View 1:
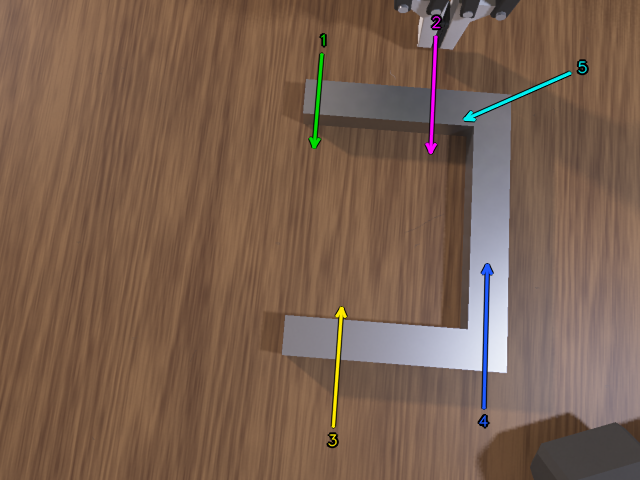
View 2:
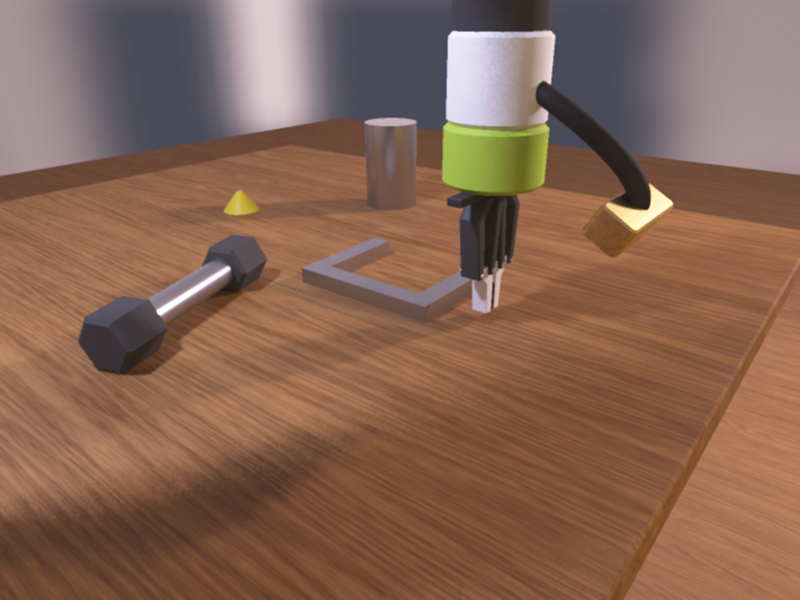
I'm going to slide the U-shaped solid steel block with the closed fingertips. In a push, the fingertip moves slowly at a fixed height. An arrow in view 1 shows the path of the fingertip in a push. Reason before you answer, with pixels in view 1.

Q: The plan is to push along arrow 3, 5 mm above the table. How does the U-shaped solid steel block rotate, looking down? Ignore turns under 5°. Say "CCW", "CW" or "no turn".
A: Center of mass: [427, 224]
Path: [333, 426] to [341, 308]
Looking along the push, its line passes 39 mm left of the center of mass.
Pushing on the left turns it clockwise.
Answer: CW
